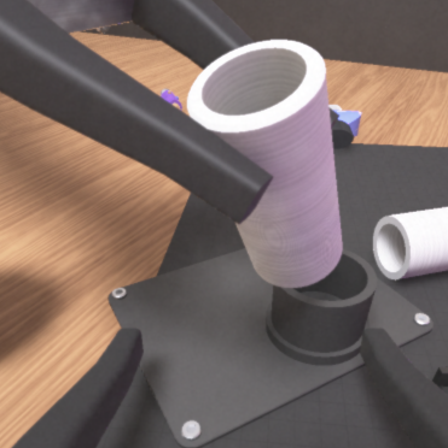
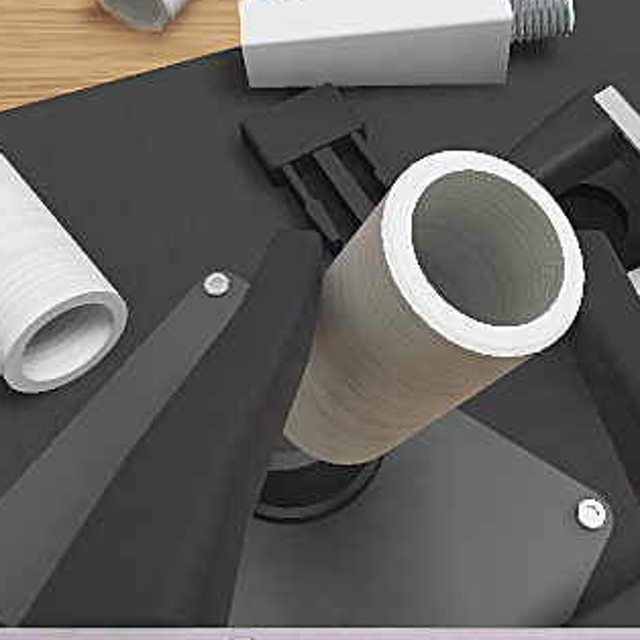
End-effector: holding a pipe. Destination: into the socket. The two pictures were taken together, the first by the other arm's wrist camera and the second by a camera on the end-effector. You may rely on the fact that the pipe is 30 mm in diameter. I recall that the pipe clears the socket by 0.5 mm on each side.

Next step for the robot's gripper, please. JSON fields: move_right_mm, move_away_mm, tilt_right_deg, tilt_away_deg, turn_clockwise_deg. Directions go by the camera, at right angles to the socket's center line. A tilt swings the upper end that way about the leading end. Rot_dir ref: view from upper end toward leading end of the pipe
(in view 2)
{"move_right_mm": -10.9, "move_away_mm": 11.0, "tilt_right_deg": -20, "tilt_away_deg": 12, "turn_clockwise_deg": 0}

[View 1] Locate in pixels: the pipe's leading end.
(295, 249)

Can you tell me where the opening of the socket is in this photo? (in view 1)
(324, 273)

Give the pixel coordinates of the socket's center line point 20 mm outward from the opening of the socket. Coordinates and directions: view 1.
(333, 226)

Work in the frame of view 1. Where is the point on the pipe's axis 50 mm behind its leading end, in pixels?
(262, 120)

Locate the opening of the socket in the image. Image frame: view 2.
(284, 378)

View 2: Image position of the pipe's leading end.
(342, 380)

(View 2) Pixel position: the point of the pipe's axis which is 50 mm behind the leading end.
(458, 274)

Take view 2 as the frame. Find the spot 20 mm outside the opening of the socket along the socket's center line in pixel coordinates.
(272, 333)

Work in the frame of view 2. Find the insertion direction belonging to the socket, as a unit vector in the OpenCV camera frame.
[0.00, 0.63, 0.78]

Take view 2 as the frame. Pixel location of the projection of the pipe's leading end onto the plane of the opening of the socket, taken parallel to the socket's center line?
(347, 415)

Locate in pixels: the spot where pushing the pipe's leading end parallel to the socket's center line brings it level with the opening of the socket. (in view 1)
(291, 287)
